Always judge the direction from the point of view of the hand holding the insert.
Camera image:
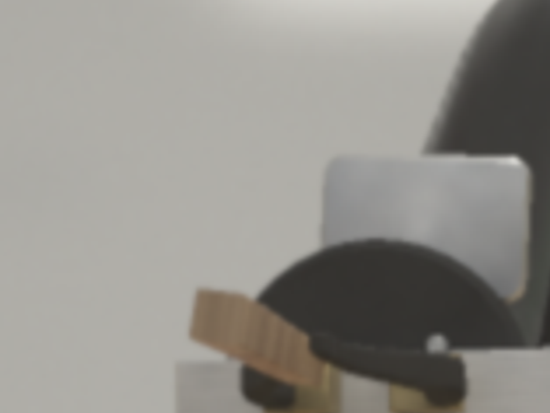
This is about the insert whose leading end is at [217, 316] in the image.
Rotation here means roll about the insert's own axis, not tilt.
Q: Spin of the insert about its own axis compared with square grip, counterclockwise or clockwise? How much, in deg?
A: 9 deg counterclockwise
